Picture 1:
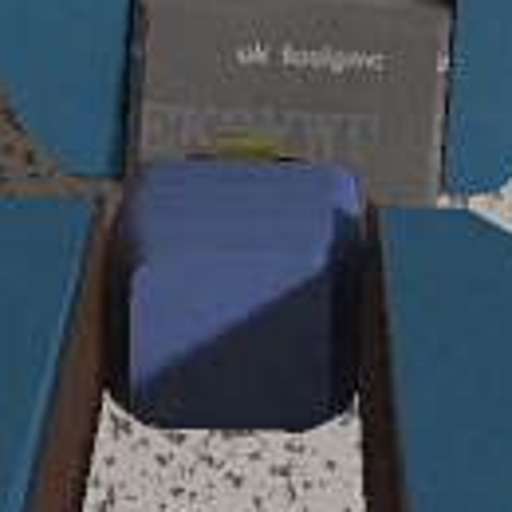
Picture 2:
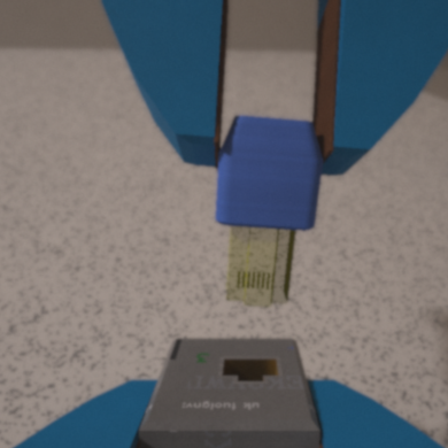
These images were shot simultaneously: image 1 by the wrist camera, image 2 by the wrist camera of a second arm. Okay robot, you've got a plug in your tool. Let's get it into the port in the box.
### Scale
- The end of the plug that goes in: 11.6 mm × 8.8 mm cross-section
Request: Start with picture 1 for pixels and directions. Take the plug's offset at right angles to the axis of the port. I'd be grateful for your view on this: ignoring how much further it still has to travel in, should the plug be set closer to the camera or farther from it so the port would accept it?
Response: farther

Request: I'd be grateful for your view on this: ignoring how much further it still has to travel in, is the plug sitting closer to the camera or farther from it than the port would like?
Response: closer

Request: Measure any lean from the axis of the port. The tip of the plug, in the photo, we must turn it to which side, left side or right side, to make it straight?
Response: left
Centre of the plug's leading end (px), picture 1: [246, 197]
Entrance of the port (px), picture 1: [245, 190]
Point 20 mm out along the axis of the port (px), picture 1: [255, 258]
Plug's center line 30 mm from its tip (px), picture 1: [231, 331]
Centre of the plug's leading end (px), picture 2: [256, 296]
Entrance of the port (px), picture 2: [250, 367]
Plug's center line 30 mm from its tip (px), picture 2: [270, 135]
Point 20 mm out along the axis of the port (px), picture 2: [250, 282]
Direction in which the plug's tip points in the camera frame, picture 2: [-0.07, 0.95, 0.31]
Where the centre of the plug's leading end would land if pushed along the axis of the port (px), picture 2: [255, 379]
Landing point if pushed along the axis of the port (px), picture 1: [238, 142]
